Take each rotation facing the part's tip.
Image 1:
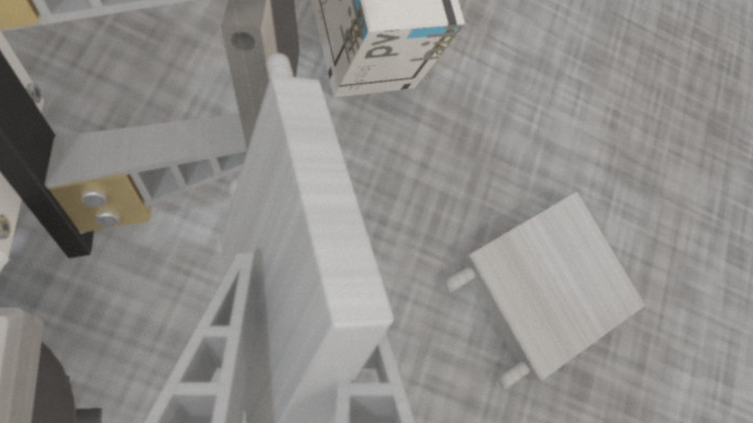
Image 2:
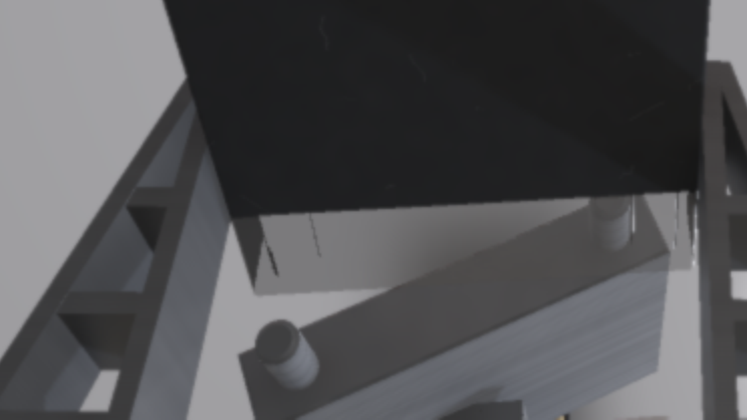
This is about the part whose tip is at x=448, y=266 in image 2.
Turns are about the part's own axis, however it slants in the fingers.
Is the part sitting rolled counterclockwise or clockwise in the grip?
Counterclockwise

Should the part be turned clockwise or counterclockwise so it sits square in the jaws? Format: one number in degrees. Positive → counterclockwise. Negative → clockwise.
-20
